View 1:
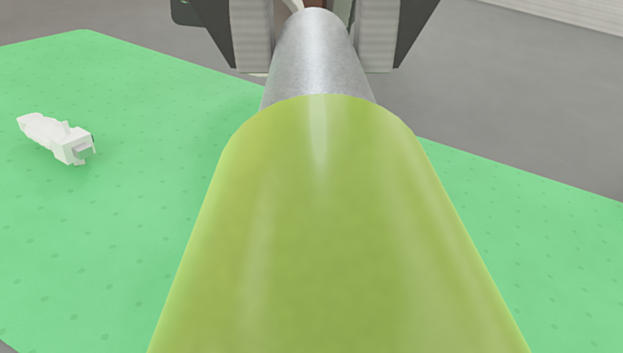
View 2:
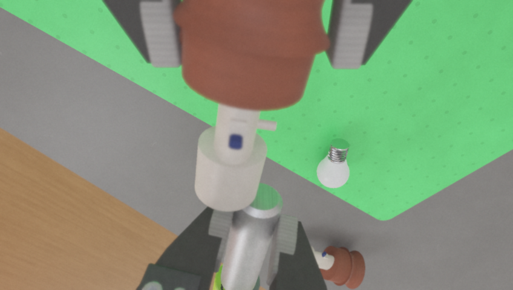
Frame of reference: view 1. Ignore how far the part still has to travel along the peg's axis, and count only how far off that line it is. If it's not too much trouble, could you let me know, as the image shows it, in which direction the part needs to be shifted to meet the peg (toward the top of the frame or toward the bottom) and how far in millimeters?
Toward the bottom of the frame, 2.2 mm
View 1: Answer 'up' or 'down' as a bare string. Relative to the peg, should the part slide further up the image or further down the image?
down
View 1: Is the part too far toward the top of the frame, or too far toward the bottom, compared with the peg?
Too far toward the top
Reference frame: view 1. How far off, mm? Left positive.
13.5 mm
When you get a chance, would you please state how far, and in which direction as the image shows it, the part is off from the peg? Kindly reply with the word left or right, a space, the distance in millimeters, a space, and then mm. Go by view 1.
left 13.5 mm
